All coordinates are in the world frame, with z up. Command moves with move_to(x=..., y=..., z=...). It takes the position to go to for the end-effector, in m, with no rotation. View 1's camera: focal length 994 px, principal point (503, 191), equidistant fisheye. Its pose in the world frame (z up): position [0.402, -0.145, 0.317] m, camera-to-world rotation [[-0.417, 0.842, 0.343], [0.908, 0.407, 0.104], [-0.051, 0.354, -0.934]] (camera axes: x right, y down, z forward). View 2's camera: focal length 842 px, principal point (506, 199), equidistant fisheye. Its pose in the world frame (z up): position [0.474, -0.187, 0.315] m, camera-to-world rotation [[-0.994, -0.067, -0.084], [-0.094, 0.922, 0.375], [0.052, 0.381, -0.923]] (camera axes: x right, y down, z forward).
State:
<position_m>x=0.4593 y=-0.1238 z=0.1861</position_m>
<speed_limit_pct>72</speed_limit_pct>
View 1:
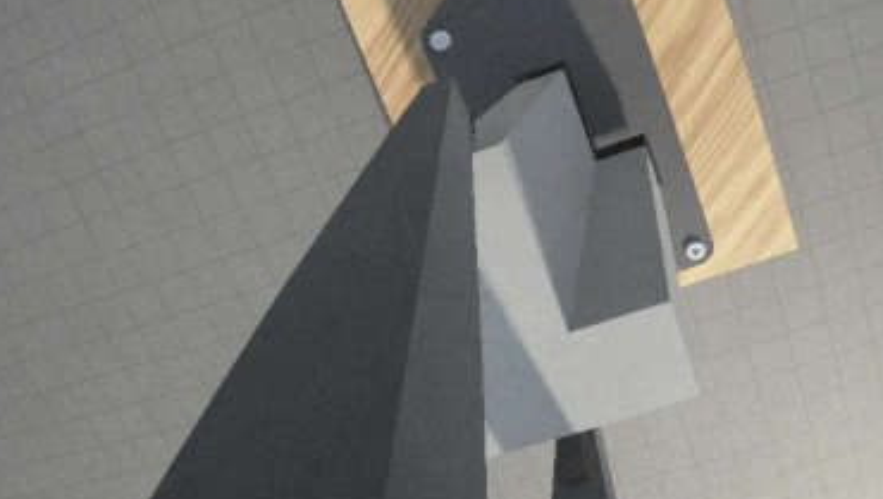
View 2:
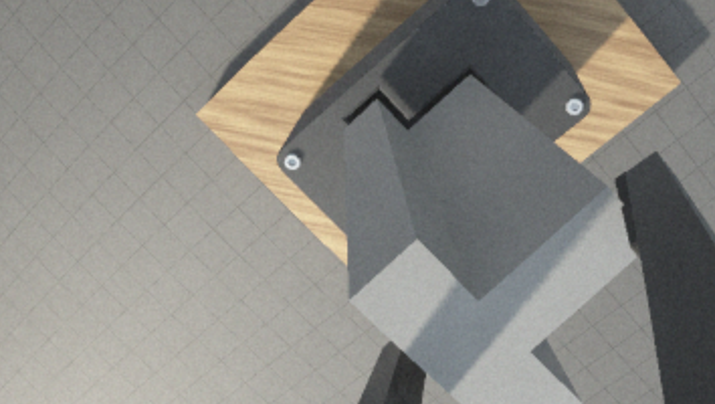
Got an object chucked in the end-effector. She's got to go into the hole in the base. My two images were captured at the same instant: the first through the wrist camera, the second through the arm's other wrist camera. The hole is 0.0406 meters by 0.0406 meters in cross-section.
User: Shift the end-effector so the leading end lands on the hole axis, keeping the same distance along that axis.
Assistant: move_to(x=0.4595, y=-0.1239, z=0.1861)

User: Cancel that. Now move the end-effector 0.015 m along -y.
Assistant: move_to(x=0.4593, y=-0.1388, z=0.1861)
